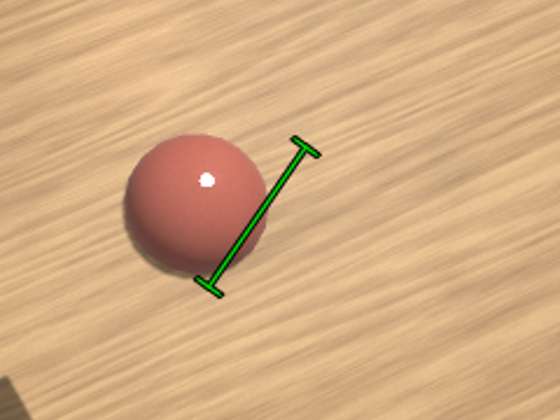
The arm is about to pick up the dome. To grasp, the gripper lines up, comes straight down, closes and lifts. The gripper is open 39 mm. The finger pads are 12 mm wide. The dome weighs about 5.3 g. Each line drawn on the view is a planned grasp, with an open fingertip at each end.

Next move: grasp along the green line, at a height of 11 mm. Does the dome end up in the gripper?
No
